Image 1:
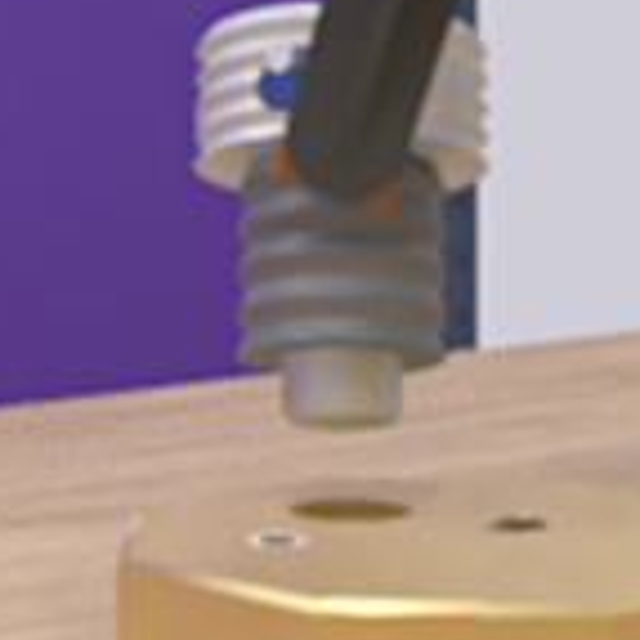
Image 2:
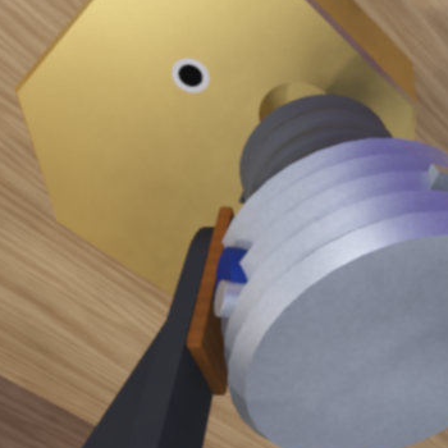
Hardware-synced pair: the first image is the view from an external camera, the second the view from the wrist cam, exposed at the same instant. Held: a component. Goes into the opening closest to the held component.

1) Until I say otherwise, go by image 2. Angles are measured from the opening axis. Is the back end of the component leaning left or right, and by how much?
Right, 18°
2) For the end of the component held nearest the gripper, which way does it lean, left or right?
right
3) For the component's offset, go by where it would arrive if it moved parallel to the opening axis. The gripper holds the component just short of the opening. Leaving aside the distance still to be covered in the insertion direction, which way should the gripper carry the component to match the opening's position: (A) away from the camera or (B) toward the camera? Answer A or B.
A
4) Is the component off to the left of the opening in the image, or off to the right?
It's off to the right.
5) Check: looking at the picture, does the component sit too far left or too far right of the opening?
Too far right
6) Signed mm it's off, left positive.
-4.0 mm
